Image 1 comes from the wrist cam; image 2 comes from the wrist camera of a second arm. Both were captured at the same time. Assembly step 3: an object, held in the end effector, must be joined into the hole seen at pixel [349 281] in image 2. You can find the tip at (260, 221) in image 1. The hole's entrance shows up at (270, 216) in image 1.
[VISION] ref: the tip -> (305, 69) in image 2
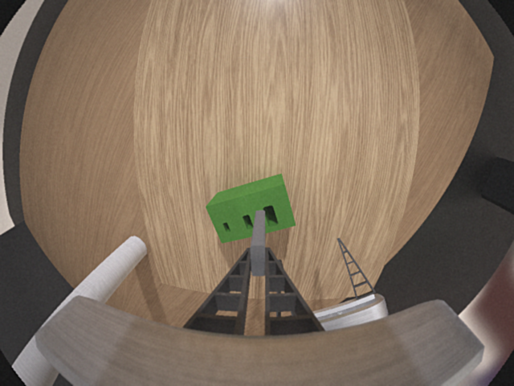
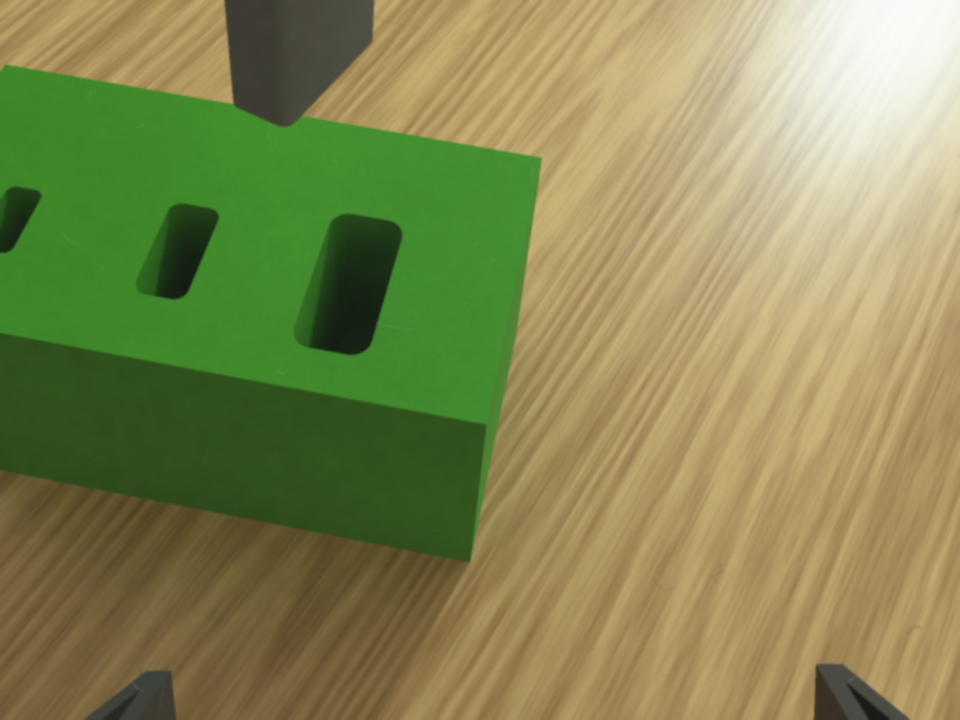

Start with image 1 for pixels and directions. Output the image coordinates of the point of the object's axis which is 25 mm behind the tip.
(259, 232)
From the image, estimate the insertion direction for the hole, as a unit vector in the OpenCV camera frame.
[0.07, -0.31, 0.95]
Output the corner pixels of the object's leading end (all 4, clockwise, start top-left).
(255, 210), (264, 210), (265, 232), (256, 232)
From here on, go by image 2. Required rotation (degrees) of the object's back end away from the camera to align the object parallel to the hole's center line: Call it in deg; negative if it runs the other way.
-4
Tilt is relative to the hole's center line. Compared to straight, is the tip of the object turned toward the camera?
Yes
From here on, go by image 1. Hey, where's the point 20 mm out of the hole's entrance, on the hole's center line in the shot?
(270, 224)
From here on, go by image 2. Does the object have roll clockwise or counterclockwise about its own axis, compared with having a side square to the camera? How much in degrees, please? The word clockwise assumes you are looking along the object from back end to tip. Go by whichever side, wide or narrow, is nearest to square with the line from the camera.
32° clockwise
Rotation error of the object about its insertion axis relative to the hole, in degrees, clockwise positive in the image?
+16
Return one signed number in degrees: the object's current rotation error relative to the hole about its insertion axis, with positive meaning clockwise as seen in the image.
16
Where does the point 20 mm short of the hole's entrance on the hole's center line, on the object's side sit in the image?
(341, 192)
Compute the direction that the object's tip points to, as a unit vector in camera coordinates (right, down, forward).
[-0.12, 0.59, 0.80]
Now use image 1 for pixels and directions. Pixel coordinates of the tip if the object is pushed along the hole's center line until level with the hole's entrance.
(261, 209)
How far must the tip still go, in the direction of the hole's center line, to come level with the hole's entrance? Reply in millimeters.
30.2 mm
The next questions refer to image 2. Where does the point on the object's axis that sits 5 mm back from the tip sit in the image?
(305, 37)
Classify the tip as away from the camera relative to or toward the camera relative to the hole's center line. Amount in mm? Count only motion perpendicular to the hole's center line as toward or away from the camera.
12.5 mm away
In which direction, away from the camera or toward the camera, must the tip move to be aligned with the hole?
toward
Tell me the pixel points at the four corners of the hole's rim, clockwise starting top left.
(334, 210), (406, 223), (367, 358), (288, 343)
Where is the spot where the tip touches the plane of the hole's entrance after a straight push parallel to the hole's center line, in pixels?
(323, 218)
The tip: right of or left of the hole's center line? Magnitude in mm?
2.9 mm left
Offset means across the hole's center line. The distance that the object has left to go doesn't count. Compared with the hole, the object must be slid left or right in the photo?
Right
